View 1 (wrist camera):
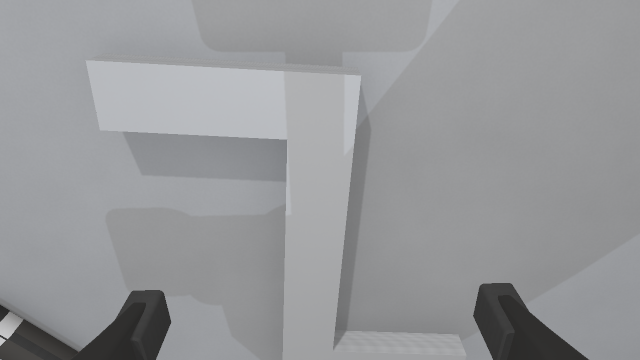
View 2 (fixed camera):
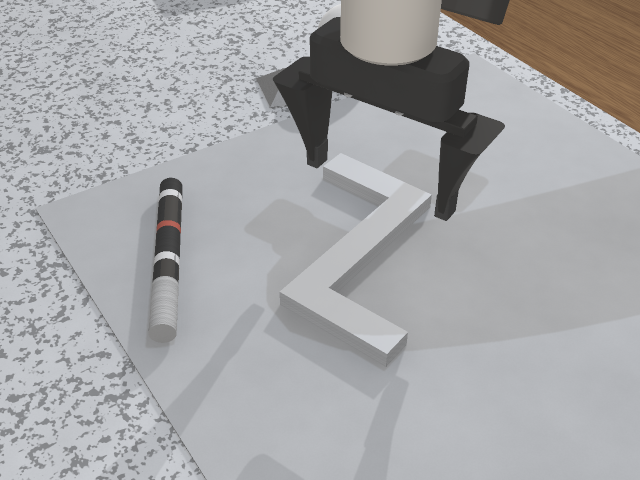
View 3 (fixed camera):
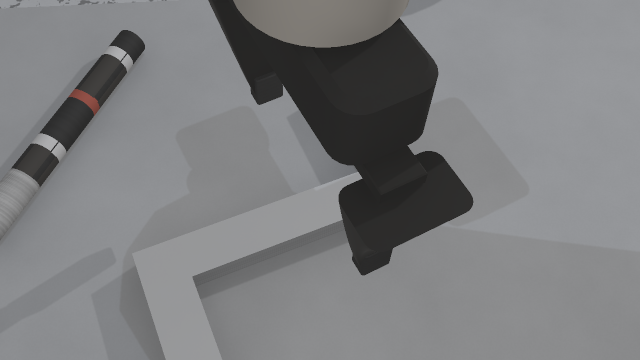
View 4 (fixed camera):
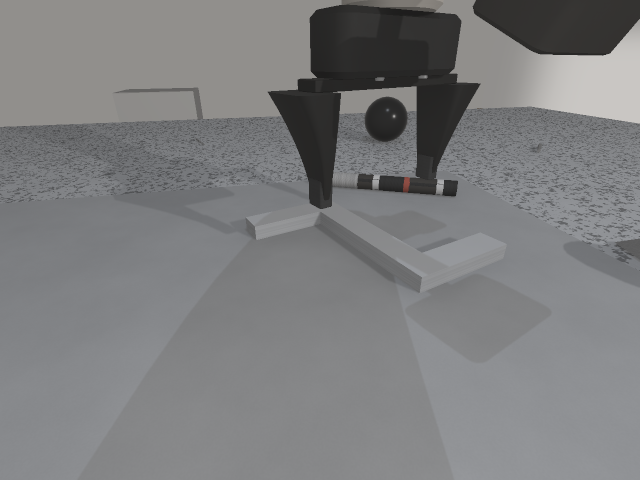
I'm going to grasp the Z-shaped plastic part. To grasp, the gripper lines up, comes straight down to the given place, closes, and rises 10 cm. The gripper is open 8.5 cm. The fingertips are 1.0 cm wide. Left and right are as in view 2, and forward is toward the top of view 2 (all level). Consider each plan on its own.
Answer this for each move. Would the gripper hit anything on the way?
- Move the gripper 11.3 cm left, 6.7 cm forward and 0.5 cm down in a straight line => No.
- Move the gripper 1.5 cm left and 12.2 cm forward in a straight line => No.
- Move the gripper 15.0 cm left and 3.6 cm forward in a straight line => No.
